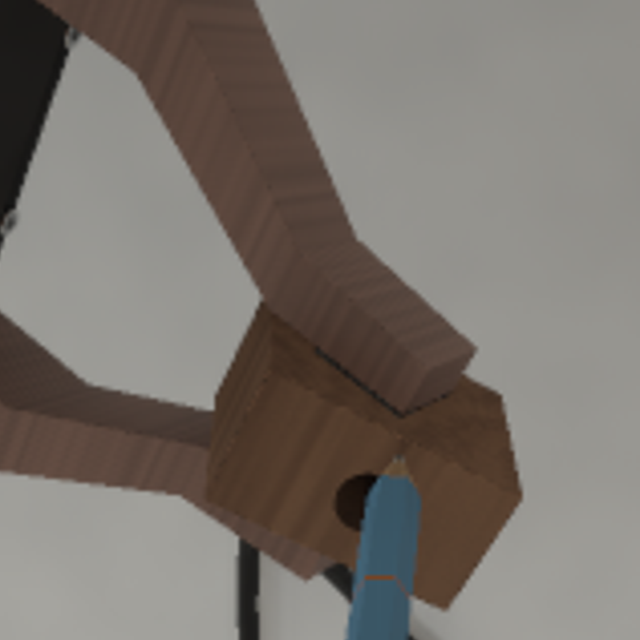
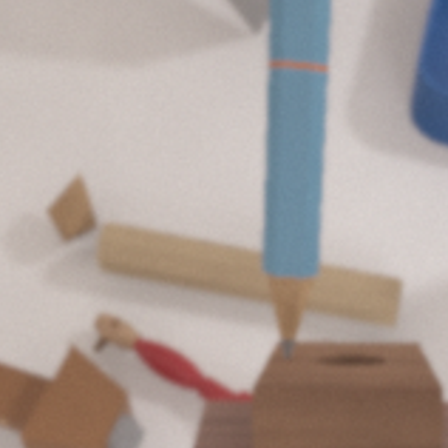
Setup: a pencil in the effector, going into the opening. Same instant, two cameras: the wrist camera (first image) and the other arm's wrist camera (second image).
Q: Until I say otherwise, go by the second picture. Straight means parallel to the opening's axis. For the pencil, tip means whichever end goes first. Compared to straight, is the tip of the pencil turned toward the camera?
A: No
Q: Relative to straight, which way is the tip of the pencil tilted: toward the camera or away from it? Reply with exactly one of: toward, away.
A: away
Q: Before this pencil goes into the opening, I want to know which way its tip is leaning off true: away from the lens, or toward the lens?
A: Away from the lens
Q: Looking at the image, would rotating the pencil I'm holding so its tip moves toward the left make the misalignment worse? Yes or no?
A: Yes
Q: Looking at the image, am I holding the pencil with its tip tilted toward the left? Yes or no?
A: Yes
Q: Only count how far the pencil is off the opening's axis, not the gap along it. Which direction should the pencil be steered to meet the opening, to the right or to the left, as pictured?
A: It should be steered to the right.
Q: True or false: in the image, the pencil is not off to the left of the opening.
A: False
